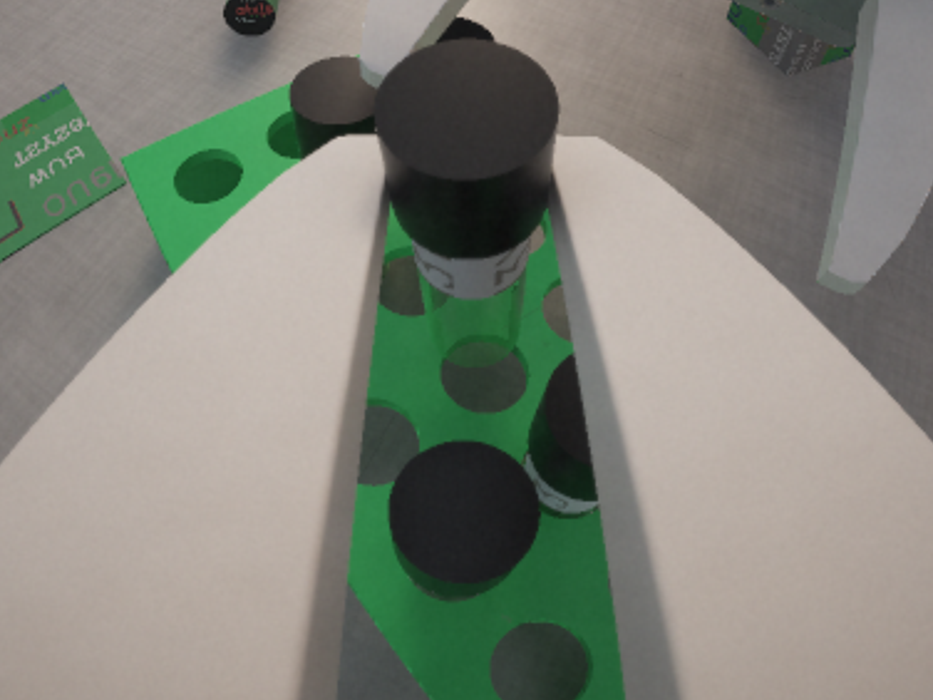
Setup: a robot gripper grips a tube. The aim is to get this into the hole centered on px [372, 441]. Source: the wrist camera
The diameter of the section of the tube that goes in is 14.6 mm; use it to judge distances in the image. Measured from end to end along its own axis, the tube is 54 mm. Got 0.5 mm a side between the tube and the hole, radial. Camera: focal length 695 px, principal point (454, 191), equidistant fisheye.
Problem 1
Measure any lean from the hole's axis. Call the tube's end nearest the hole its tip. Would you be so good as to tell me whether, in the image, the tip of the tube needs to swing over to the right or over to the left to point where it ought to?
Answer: It needs to swing 5° over to the left.
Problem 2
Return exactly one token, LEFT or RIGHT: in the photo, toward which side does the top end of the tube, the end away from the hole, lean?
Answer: LEFT
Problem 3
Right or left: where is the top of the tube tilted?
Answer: left
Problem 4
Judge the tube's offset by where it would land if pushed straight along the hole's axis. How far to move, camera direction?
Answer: 15.7 mm toward the camera.
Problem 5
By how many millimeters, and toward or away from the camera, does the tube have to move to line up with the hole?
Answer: 15.7 mm toward the camera.
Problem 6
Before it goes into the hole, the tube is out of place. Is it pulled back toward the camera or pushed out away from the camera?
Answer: Pushed out
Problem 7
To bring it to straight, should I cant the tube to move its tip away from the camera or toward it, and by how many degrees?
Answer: Tip toward the camera, 6°
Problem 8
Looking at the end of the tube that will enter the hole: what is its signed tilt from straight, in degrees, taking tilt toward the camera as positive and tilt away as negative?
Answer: -6°
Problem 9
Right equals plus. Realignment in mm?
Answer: -16.2 mm
